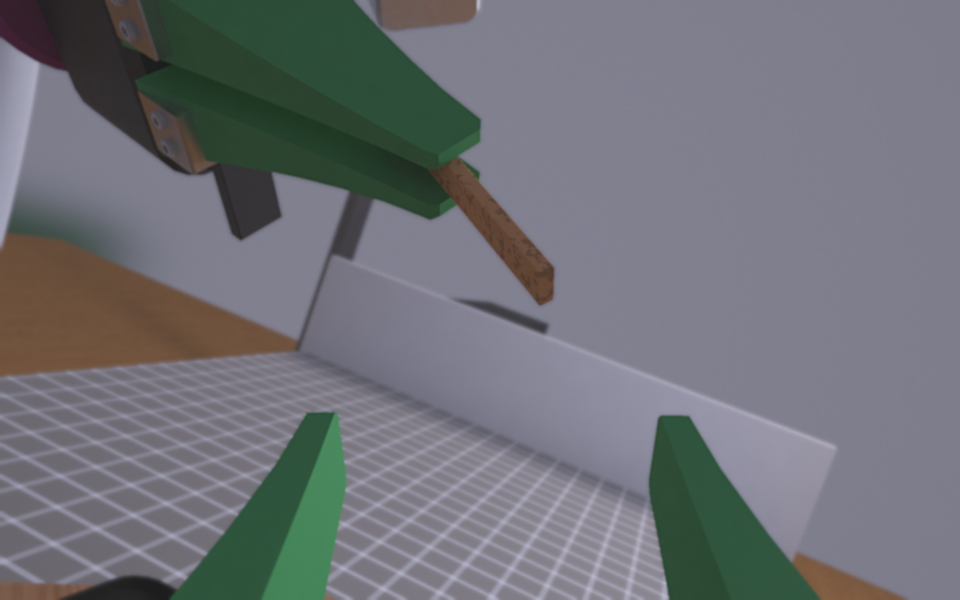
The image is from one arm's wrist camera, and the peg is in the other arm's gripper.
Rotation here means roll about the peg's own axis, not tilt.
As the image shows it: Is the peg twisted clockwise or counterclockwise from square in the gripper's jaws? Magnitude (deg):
Counterclockwise, 5 degrees

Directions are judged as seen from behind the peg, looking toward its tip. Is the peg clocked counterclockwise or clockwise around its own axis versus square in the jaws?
Clockwise
